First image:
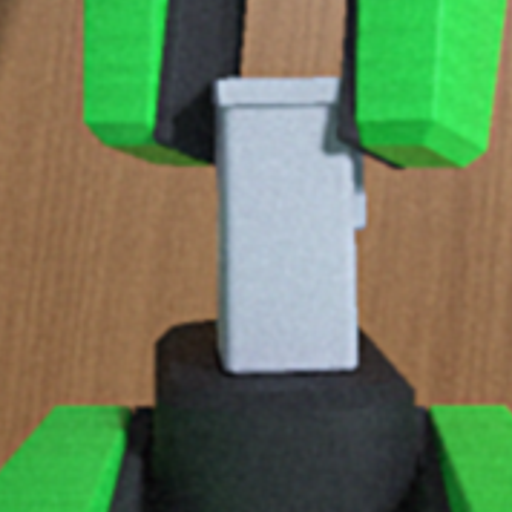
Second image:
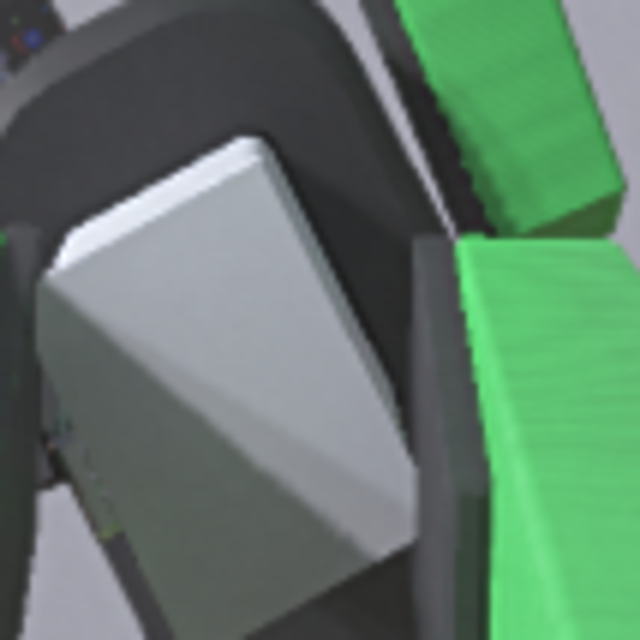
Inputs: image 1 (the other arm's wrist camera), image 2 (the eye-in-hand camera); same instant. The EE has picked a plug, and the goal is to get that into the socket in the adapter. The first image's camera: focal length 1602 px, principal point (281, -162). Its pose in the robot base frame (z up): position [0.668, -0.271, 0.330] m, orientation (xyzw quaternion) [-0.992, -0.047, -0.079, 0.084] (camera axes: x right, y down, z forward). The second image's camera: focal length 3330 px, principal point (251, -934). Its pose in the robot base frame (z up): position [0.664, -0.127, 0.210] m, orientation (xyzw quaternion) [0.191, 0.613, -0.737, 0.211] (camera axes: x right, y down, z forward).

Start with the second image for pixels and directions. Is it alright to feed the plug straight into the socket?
Yes. It's lined up and straight, so guide it straight in.
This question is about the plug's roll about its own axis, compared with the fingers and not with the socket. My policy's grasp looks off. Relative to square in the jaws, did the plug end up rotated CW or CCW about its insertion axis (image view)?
CCW
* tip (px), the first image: (284, 357)
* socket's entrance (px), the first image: (283, 359)
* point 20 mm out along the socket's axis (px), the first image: (280, 121)
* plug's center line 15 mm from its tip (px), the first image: (282, 178)
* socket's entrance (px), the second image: (230, 321)
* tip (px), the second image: (227, 323)
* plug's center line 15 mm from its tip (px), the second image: (225, 375)
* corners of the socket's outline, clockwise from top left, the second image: (52, 236), (264, 119), (410, 407), (196, 529)
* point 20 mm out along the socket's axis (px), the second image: (227, 393)
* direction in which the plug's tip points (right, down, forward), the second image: [0.00, 0.22, 0.98]
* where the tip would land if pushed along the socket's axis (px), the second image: (227, 322)
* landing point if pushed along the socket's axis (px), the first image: (284, 359)
